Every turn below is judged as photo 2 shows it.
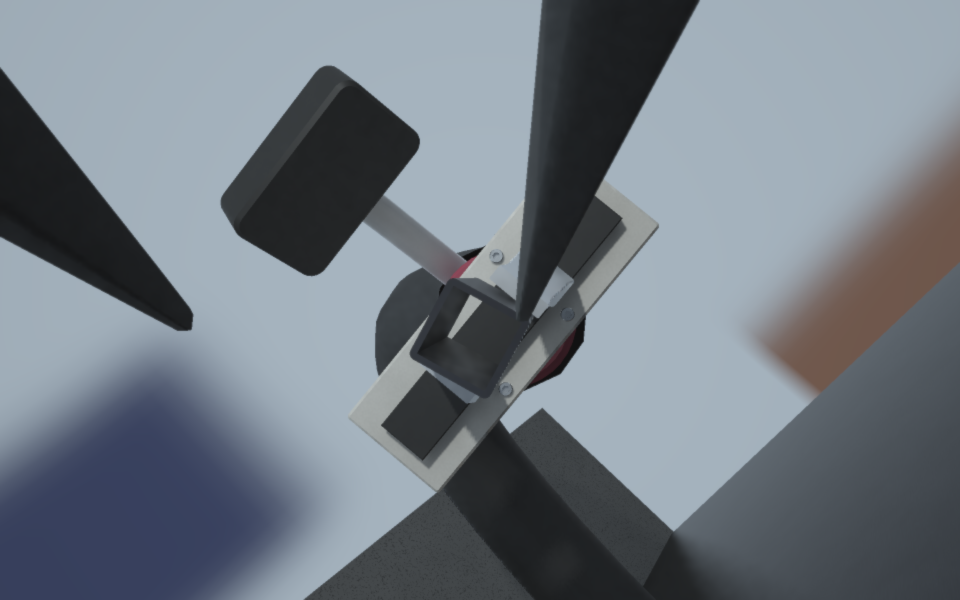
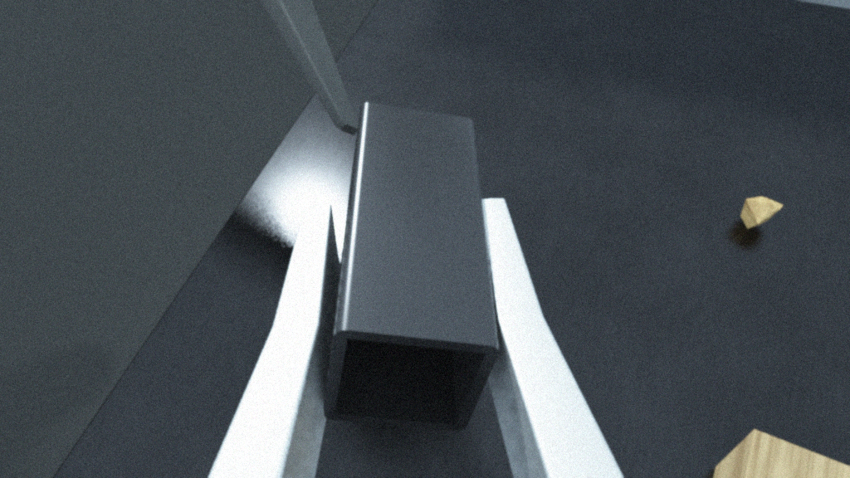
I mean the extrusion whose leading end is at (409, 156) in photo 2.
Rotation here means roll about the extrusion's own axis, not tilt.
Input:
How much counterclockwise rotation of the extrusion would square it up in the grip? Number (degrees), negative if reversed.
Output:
11

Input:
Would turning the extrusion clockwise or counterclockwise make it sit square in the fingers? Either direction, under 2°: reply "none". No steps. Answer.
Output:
counterclockwise
